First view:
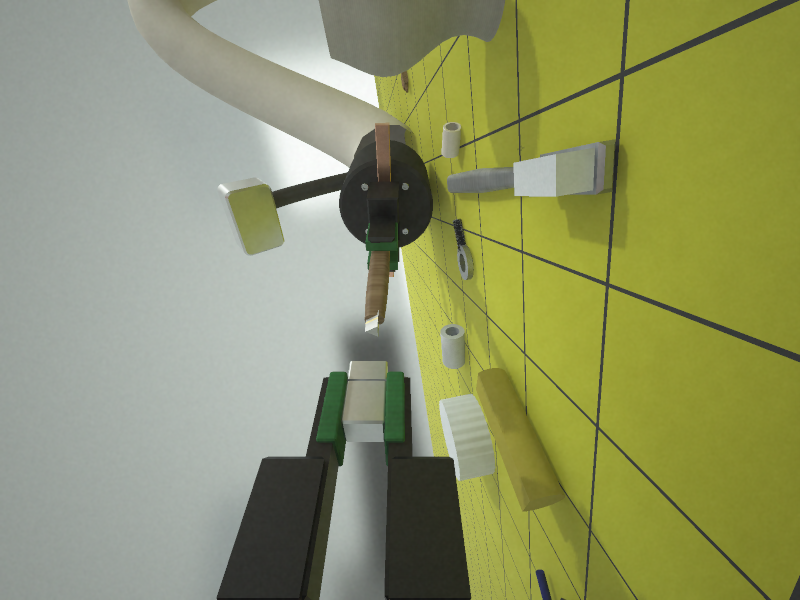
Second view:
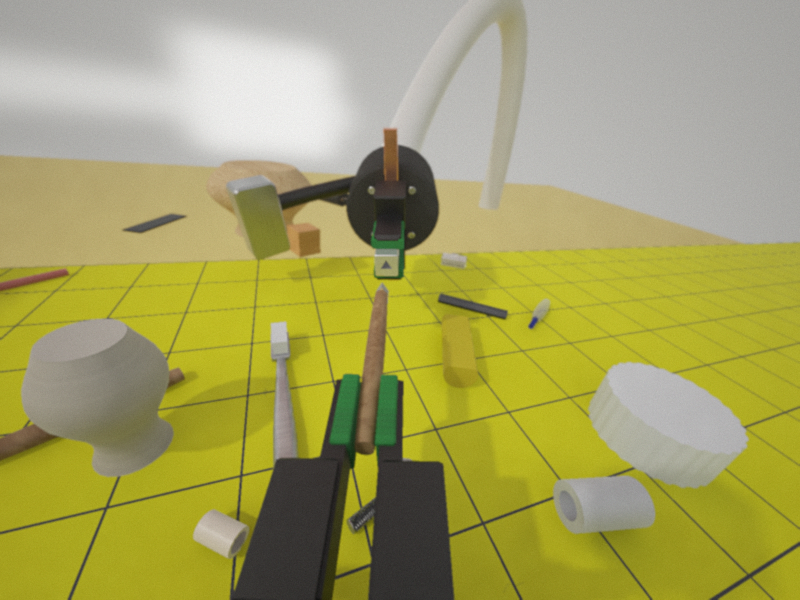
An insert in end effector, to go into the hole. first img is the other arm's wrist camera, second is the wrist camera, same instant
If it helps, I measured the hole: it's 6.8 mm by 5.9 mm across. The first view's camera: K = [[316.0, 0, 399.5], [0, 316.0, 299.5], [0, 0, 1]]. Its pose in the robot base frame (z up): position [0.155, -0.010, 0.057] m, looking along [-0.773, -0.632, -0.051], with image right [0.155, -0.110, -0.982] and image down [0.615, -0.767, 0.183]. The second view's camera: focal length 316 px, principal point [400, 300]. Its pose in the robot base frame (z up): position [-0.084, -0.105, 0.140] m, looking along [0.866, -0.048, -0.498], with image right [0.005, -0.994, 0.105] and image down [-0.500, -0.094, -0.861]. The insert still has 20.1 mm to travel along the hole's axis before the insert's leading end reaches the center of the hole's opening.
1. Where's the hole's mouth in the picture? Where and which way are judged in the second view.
[386, 266]
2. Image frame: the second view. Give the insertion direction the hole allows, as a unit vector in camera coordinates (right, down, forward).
[0.02, -0.63, 0.78]
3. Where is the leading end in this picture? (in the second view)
[382, 287]
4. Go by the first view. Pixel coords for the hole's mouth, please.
[369, 371]
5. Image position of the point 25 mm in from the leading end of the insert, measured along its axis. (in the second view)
[378, 321]
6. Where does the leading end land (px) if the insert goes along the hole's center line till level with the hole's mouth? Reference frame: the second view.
[384, 266]
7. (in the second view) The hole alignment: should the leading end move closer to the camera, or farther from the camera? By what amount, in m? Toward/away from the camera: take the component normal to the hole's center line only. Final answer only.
0.000 m
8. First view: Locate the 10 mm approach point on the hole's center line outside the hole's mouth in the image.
[371, 351]
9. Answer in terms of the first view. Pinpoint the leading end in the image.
[373, 331]
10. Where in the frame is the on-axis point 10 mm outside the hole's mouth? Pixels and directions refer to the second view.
[385, 276]
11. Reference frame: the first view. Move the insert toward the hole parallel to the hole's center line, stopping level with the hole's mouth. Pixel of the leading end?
[370, 369]
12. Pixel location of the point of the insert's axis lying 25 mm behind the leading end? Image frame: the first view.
[376, 294]
